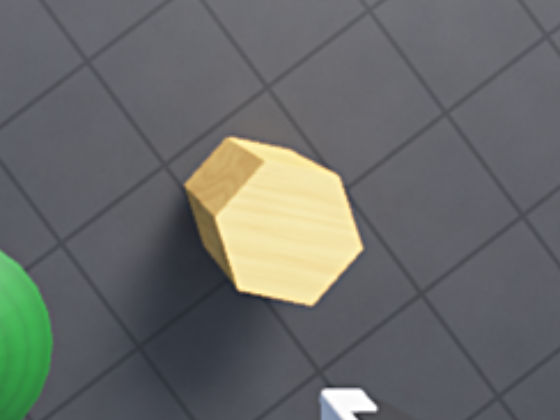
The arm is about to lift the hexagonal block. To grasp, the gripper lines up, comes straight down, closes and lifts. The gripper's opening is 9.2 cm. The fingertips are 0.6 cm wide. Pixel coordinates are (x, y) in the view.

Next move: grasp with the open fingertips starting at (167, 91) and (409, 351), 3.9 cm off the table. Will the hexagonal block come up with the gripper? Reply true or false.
true
